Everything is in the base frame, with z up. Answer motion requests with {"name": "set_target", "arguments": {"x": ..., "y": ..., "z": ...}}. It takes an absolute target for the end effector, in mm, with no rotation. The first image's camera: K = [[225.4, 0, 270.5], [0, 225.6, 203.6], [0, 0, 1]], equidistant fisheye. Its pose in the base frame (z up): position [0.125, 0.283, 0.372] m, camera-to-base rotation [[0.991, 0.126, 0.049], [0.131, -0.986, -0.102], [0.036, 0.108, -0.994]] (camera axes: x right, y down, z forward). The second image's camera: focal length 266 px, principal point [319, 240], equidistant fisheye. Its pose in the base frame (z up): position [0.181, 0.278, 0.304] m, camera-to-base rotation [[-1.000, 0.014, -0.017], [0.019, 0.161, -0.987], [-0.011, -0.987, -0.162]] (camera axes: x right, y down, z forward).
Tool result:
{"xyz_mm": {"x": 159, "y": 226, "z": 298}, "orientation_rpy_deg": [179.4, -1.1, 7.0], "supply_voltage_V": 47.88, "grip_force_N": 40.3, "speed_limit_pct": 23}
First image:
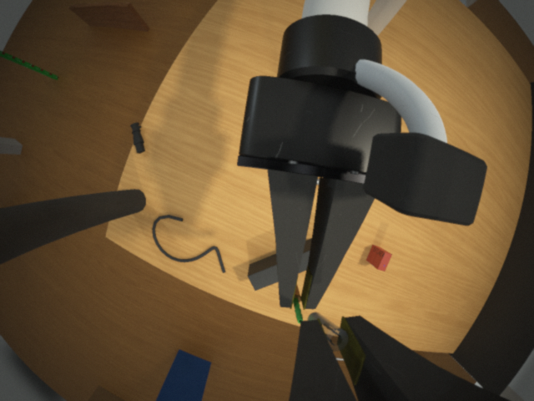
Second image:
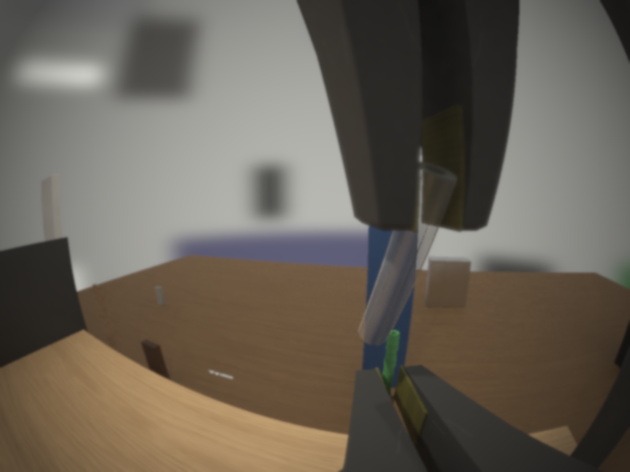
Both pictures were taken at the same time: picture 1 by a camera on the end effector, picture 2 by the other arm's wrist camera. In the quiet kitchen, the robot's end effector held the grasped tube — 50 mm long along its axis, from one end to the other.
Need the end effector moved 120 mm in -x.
{"name": "set_target", "arguments": {"x": 39, "y": 226, "z": 298}}
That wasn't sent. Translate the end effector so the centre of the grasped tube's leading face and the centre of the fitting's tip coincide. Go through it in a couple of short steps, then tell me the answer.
Now at {"x": 159, "y": 226, "z": 298}
Move by {"x": -8, "y": -3, "z": -2}
x: 159 - 8 = 151
y: 226 - 3 = 223
z: 298 - 2 = 296
Final answer: {"name": "set_target", "arguments": {"x": 151, "y": 223, "z": 296}}
